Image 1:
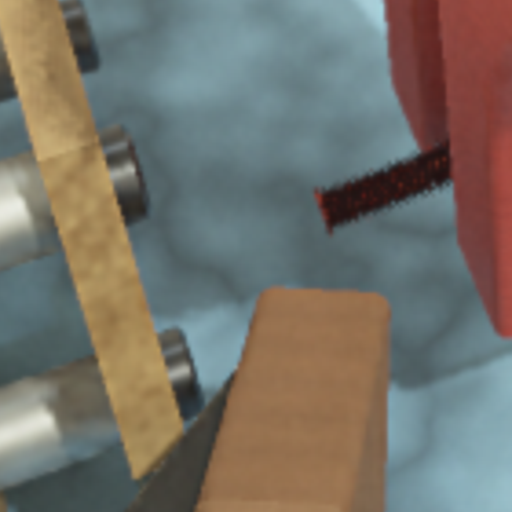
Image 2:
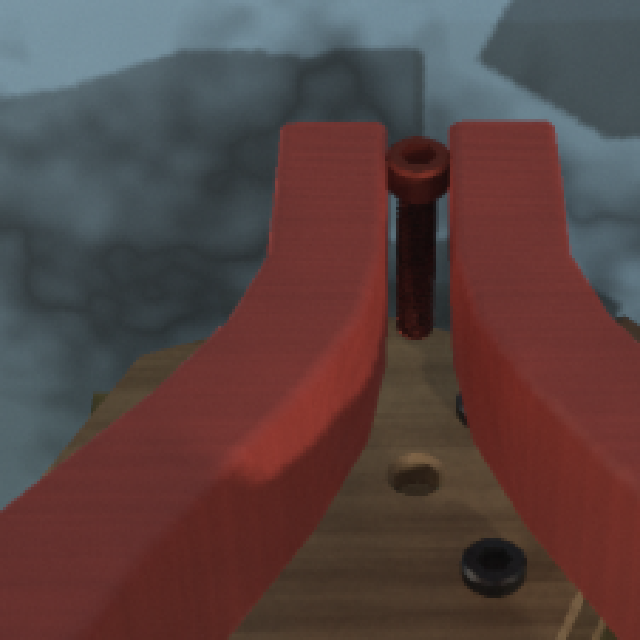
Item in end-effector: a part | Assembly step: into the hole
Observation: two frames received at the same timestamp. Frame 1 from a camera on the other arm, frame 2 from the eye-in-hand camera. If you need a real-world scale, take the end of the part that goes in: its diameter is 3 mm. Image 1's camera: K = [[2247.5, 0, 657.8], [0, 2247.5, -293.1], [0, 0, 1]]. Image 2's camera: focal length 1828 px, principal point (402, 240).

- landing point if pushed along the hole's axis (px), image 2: (416, 427)
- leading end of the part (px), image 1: (320, 212)
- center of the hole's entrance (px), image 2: (416, 474)
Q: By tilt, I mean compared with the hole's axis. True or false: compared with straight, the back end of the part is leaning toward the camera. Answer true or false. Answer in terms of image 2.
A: true
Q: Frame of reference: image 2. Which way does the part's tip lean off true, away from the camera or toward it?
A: Away
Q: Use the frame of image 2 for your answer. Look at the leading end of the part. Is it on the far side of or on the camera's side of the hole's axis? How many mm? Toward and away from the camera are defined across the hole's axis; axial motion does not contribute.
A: far side, 5.5 mm
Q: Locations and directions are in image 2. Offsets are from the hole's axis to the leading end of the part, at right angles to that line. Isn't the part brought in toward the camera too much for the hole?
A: No
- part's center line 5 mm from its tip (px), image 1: (405, 180)
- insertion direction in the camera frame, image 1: [-0.92, 0.27, -0.28]
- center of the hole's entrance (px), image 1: (120, 216)
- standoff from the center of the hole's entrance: 10.4 mm
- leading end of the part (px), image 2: (415, 327)
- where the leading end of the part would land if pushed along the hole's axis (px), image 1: (138, 275)
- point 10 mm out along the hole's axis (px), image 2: (415, 377)
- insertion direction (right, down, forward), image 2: [0.02, 0.80, 0.60]
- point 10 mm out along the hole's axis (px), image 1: (302, 155)
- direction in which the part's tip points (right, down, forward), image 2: [-0.01, 0.74, 0.67]
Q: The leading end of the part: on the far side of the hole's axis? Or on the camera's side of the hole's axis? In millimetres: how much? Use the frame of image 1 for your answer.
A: far side, 4.4 mm
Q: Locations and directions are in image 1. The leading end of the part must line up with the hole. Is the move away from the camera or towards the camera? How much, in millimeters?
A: towards, 4.4 mm
